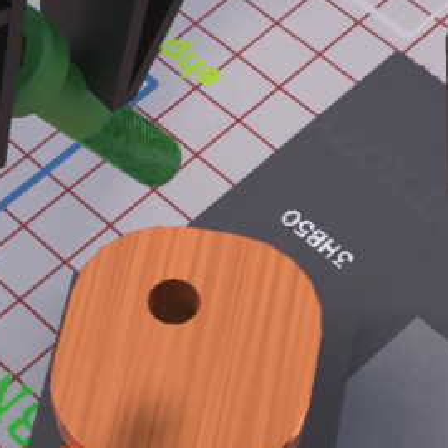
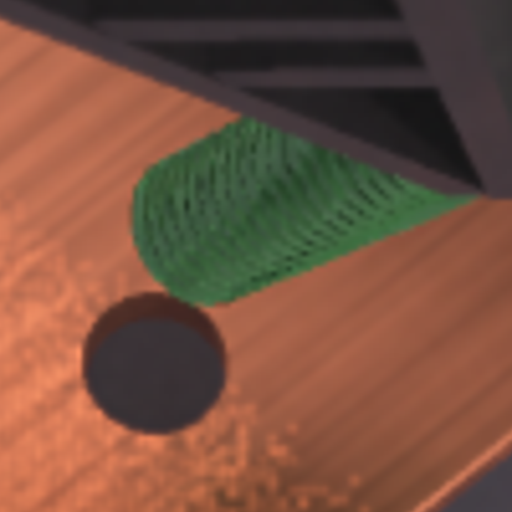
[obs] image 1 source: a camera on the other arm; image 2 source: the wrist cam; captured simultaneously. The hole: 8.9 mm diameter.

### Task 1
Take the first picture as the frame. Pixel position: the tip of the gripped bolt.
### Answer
(156, 160)
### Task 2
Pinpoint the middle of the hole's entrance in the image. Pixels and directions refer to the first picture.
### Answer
(173, 301)
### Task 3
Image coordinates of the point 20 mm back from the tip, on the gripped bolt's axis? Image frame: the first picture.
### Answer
(101, 122)
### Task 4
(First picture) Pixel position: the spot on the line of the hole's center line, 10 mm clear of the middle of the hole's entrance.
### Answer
(174, 268)
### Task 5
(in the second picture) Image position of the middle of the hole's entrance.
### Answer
(154, 363)
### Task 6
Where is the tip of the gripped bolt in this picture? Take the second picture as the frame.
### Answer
(197, 230)
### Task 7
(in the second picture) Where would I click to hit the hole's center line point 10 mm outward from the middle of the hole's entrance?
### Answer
(152, 328)
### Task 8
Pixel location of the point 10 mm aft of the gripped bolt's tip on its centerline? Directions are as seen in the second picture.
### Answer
(302, 181)
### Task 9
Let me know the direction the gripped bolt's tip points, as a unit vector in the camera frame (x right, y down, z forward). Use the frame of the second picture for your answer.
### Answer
[-0.62, 0.11, 0.78]
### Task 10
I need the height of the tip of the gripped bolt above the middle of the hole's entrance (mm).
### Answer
38.9
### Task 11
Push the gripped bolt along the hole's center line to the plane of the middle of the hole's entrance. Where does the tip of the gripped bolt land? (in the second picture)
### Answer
(198, 385)
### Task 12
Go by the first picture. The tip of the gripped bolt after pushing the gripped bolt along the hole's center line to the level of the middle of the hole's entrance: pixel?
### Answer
(156, 305)
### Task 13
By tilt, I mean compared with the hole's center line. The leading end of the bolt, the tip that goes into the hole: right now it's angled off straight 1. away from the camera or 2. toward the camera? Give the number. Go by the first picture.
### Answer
1
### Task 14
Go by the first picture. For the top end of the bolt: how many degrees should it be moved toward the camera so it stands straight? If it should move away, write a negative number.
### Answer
-22°
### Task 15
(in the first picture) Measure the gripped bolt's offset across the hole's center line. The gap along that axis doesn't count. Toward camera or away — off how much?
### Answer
0.7 mm toward the camera.
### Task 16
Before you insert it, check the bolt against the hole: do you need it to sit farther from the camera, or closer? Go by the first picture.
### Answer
Farther
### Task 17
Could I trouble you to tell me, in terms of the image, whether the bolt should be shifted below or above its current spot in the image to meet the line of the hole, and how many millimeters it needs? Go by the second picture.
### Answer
Above, 1.3 mm
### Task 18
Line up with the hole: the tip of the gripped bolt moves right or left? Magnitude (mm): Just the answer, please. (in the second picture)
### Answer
2.6 mm left
